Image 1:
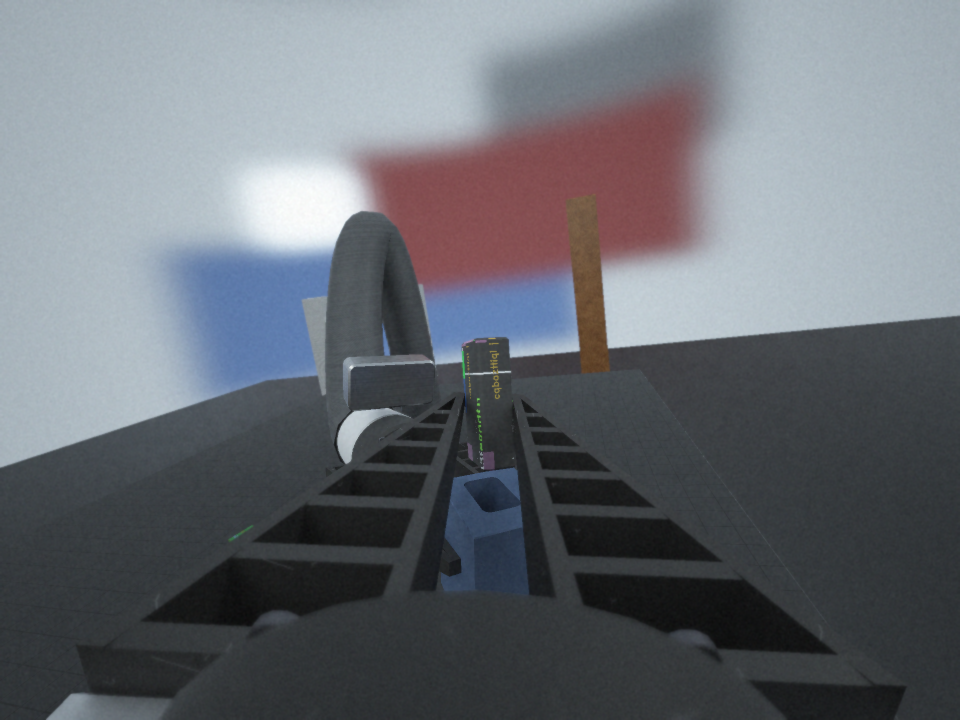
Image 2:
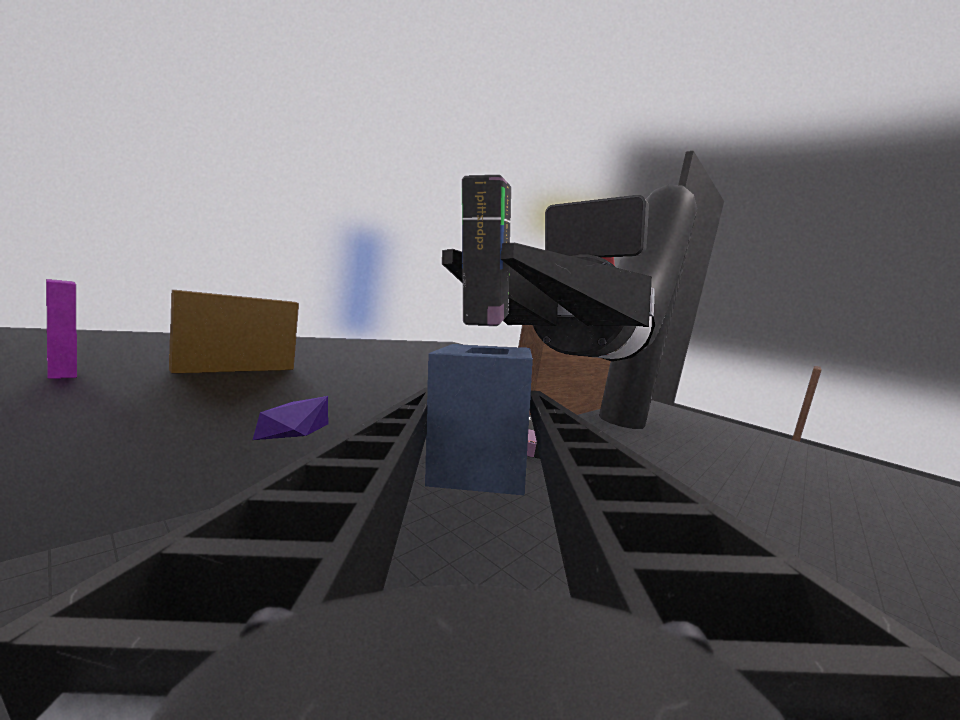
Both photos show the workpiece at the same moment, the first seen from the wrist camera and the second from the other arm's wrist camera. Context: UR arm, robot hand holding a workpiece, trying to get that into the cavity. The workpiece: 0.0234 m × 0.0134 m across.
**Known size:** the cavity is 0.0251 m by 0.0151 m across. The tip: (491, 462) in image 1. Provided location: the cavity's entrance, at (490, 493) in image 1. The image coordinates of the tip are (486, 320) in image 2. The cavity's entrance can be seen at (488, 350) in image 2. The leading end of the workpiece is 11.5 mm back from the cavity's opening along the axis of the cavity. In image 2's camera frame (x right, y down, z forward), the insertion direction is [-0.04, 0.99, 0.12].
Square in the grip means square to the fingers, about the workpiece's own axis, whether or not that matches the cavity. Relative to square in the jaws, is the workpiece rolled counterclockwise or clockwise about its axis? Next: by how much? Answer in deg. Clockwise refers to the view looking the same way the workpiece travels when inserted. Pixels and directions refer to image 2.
17 degrees counterclockwise

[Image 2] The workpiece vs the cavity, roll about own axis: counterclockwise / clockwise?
clockwise

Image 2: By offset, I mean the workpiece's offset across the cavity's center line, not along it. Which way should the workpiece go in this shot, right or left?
It should go right.

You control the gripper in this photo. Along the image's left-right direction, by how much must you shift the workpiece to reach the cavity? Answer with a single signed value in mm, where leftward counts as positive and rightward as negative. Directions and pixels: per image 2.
-1 mm

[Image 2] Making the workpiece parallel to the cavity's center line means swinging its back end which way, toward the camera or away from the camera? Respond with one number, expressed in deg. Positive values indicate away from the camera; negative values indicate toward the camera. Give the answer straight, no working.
+10

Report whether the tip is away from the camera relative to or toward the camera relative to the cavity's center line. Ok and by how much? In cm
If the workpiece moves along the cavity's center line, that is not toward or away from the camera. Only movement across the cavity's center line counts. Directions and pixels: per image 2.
0.1 cm toward

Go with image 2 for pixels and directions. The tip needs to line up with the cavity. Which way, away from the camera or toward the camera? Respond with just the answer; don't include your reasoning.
away

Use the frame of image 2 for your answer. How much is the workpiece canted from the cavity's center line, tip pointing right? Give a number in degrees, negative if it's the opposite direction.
+2

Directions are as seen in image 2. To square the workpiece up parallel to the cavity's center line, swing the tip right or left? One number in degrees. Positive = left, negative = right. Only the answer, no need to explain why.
+2

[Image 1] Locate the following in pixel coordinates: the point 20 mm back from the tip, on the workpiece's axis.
(488, 410)

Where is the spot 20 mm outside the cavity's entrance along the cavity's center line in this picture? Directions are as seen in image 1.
(490, 443)

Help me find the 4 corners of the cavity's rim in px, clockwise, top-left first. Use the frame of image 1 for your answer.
(461, 482), (495, 475), (523, 504), (485, 514)

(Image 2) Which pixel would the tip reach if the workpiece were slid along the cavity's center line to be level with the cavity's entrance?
(485, 350)

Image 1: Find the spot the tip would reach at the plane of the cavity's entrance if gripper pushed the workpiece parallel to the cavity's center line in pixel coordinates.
(492, 490)
